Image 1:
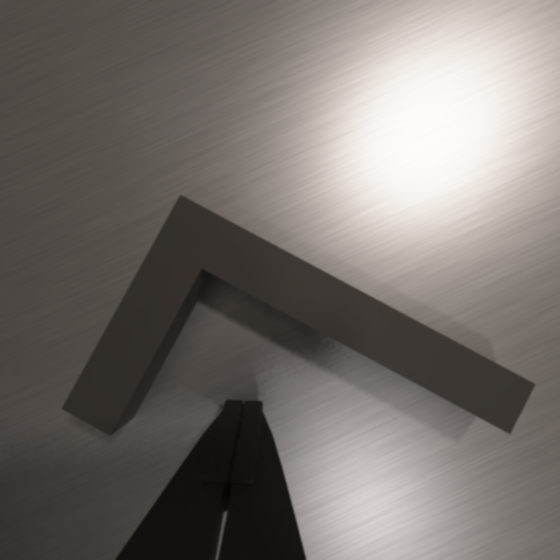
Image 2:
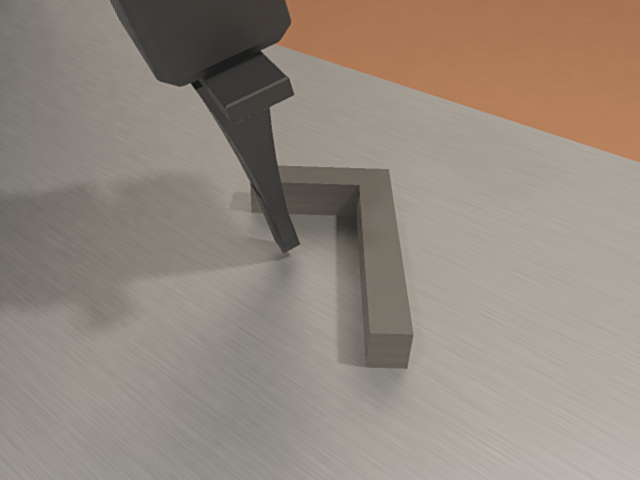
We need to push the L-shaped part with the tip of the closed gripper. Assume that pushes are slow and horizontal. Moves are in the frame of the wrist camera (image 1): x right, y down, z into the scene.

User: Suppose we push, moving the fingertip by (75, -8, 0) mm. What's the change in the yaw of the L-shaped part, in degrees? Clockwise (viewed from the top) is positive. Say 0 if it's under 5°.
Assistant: -10
